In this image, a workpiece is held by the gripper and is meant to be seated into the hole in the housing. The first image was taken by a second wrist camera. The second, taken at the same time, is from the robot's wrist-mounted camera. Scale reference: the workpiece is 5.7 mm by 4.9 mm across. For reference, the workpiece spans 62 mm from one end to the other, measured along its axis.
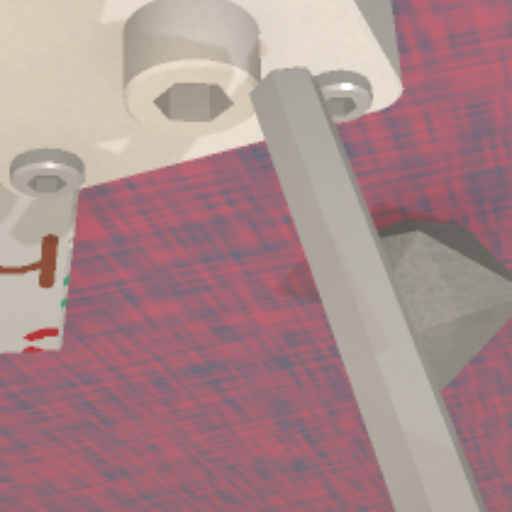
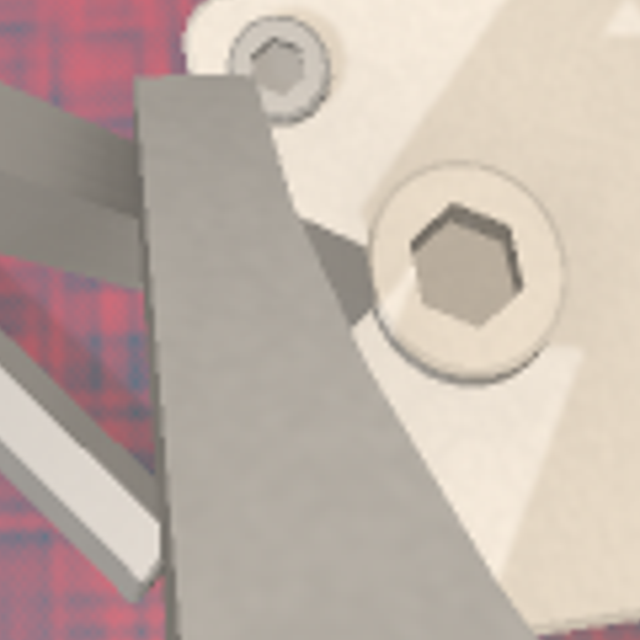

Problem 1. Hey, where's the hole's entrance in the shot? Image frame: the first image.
(193, 102)
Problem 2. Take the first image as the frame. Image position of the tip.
(283, 86)
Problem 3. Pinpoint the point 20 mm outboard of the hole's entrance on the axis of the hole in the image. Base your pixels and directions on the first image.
(199, 332)
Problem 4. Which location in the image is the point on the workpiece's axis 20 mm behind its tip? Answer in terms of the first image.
(360, 293)
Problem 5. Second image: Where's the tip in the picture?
(328, 284)
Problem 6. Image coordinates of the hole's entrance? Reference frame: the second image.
(466, 264)
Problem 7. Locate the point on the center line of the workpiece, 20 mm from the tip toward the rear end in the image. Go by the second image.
(215, 244)
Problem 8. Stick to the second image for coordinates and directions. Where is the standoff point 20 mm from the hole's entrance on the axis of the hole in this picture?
(482, 206)
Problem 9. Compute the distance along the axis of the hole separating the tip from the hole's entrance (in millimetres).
0.6
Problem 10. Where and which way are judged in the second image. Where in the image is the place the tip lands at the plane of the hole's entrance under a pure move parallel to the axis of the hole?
(328, 285)
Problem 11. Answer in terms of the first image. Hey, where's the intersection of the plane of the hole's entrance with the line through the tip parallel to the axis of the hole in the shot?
(282, 79)
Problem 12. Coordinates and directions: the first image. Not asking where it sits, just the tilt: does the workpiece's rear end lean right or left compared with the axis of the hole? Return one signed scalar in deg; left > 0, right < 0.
-12
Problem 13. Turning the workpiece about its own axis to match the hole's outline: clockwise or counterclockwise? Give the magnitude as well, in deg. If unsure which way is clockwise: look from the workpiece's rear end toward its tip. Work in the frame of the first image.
1° clockwise
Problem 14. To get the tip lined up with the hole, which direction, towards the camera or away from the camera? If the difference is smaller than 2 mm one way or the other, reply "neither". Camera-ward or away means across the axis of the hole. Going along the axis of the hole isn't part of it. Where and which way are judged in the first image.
Away
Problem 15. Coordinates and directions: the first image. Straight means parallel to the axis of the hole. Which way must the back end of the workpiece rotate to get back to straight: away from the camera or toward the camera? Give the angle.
Away from the camera, 4°
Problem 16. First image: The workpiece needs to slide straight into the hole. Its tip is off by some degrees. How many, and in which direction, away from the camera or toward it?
4 degrees, away from the camera.
